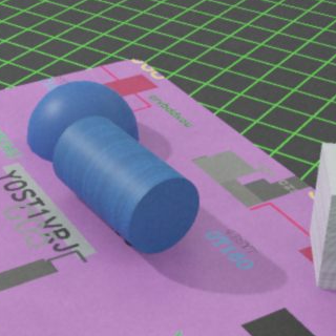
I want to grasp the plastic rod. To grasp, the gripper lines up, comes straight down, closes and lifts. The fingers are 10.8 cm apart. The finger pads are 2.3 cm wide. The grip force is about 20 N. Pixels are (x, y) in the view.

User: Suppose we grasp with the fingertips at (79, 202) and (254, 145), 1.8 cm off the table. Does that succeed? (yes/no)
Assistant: yes
